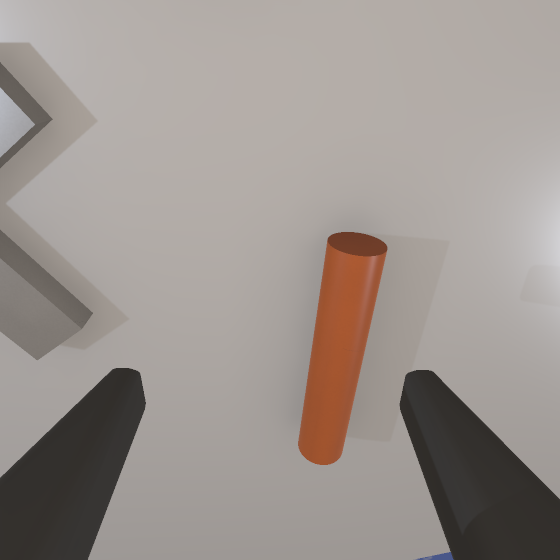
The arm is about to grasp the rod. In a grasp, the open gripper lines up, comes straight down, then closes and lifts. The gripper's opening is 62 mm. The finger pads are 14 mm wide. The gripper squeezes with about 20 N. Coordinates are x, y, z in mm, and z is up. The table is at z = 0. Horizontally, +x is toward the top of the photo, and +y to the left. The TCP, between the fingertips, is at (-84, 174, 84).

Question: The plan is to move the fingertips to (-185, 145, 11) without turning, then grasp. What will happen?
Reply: It's held firmly, and lifts cleanly.

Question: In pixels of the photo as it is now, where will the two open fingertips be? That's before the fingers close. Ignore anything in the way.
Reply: (270, 434) and (392, 435)
